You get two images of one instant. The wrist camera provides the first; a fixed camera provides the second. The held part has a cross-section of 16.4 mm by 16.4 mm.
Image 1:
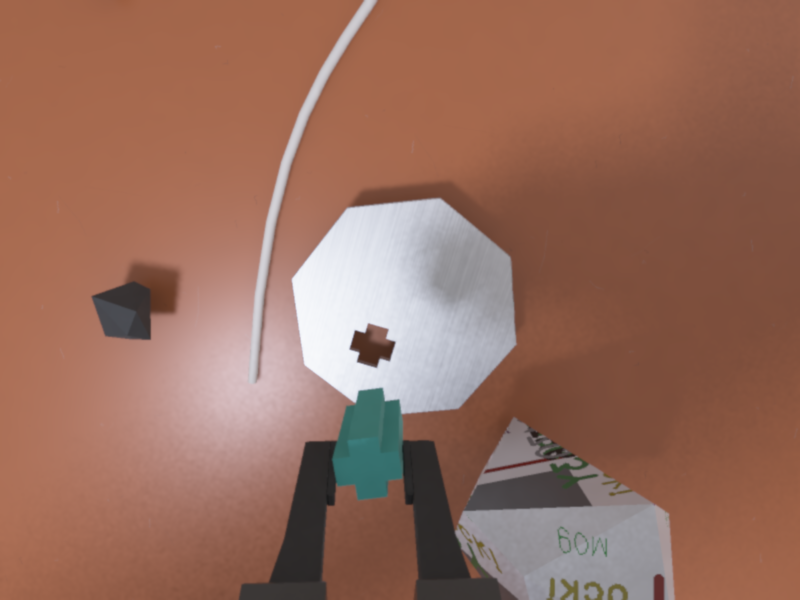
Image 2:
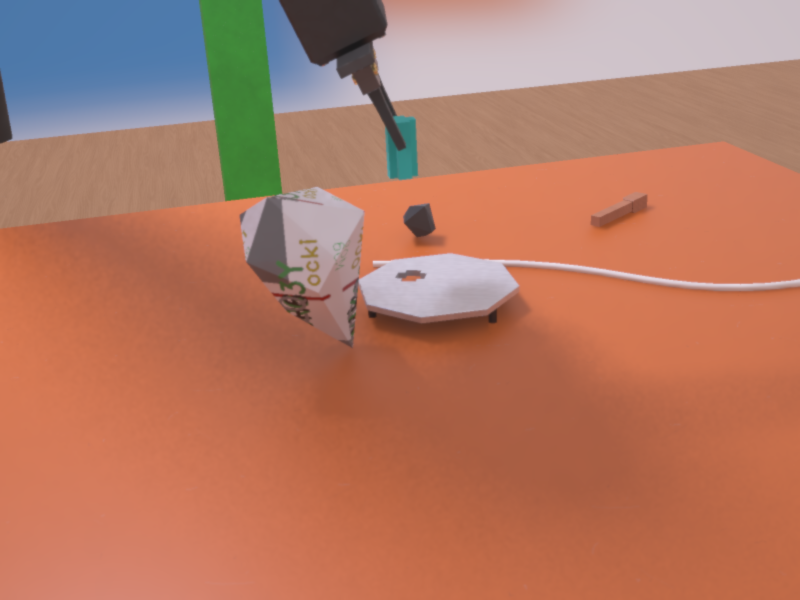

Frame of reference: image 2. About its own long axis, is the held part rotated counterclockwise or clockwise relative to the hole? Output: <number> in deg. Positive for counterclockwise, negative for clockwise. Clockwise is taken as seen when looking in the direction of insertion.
24.4
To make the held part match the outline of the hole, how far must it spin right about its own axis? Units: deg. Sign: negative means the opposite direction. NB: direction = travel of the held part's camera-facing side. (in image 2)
-24.4
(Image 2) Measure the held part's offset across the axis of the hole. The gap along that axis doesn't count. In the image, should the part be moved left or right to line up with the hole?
Right
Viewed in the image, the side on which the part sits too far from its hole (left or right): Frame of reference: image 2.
Left
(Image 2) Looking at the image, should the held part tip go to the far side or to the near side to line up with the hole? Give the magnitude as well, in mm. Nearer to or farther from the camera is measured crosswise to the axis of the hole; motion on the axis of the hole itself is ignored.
far side, 5 mm
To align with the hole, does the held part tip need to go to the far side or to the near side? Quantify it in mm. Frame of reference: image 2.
far side, 5 mm
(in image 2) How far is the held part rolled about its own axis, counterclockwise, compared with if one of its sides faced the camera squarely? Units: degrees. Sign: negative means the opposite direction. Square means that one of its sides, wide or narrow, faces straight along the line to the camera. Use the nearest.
11.4
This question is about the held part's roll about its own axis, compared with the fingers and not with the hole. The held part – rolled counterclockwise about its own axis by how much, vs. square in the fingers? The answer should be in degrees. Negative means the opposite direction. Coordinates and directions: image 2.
9.3
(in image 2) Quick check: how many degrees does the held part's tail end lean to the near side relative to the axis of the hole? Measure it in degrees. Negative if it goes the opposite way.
0.4
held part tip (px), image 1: [374, 413]
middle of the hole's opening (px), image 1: [372, 345]
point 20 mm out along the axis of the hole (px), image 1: [369, 361]
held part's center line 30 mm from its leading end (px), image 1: [368, 463]
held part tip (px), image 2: [402, 175]
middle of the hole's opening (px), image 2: [411, 275]
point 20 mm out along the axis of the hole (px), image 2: [409, 244]
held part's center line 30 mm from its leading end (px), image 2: [400, 124]
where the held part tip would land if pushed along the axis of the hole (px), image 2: [408, 278]
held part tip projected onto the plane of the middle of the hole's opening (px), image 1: [383, 350]
